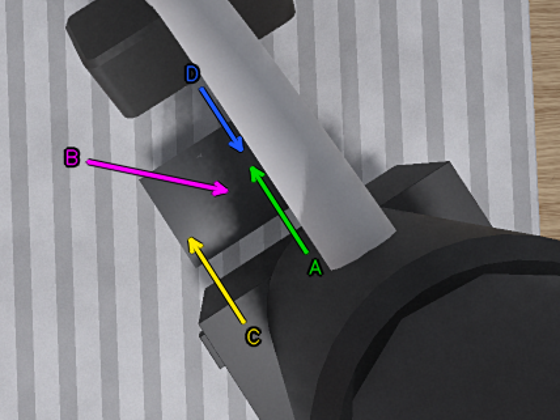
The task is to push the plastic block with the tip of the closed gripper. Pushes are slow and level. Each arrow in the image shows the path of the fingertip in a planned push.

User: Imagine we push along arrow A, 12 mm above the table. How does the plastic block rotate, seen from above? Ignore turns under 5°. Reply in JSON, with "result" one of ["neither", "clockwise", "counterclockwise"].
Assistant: {"result": "counterclockwise"}

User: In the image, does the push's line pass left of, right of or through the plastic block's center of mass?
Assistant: Right of it

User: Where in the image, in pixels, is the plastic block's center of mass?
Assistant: (219, 189)

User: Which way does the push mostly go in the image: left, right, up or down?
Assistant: up
